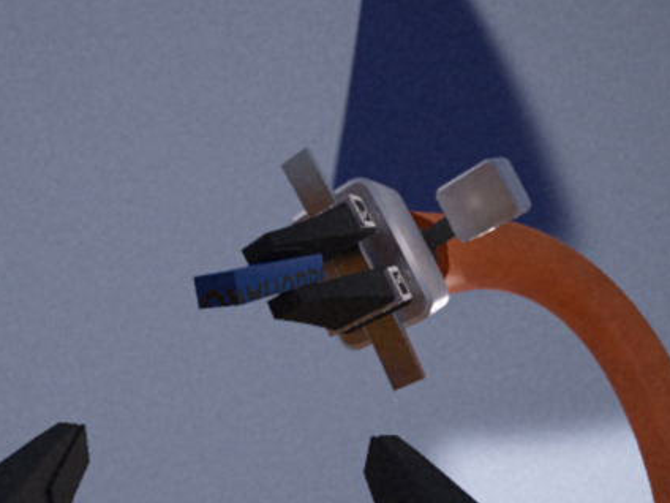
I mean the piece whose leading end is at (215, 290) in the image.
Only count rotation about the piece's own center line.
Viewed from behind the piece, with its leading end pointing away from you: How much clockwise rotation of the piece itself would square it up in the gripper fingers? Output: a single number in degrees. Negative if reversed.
+21
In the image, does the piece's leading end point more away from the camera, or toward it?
Toward
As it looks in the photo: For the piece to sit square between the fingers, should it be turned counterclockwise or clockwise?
Counterclockwise
